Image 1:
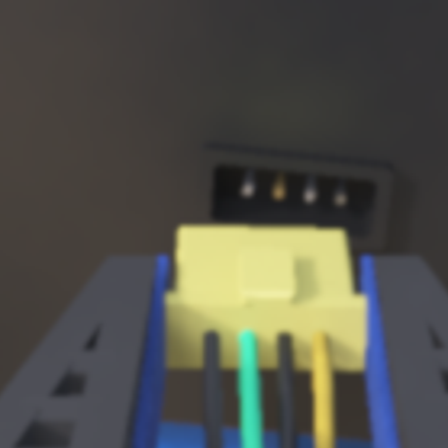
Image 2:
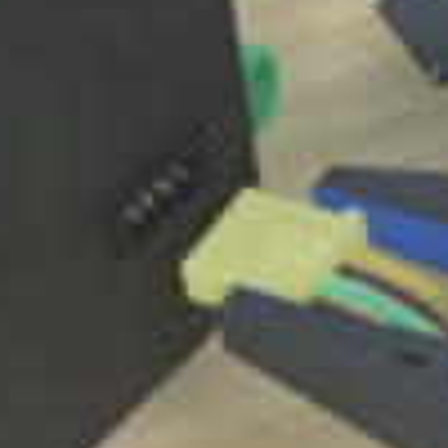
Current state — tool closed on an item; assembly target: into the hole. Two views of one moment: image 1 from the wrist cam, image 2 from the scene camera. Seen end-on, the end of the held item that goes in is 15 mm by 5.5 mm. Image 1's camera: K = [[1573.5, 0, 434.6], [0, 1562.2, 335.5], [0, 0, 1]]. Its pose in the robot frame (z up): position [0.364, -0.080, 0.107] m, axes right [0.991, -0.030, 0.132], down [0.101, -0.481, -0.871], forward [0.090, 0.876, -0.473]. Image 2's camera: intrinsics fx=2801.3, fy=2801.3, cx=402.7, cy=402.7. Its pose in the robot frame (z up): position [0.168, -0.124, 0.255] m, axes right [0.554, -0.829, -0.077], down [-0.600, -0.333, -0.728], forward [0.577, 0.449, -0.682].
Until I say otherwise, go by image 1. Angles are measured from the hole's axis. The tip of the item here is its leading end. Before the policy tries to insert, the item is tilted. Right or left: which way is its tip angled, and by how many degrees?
Left, 5 degrees

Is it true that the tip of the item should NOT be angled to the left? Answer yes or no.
yes

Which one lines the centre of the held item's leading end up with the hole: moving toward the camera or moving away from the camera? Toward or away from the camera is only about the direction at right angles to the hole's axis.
toward

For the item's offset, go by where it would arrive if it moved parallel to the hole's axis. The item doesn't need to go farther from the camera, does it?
No, it doesn't.

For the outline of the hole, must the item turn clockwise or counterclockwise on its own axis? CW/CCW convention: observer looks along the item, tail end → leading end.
clockwise

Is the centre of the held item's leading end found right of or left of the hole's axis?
left

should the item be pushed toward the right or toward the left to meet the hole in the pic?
toward the right
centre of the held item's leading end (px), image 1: (262, 253)
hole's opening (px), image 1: (293, 201)
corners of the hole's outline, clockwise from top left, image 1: (213, 162), (378, 181), (371, 239), (209, 221)
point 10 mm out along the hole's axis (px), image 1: (288, 246)
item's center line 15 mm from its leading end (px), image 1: (266, 333)
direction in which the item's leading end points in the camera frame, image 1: [-0.12, -0.49, 0.86]
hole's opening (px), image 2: (168, 198)
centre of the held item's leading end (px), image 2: (217, 241)
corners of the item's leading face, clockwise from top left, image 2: (246, 185), (252, 219), (188, 298), (181, 264)
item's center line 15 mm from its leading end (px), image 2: (326, 274)
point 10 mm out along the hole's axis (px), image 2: (235, 223)
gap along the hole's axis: 8.9 mm
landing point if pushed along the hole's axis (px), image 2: (159, 219)
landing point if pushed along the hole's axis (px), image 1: (268, 214)

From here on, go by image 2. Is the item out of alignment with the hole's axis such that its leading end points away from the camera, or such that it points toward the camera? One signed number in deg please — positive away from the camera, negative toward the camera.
-4

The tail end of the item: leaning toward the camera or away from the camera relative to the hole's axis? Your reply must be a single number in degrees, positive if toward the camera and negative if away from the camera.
-4
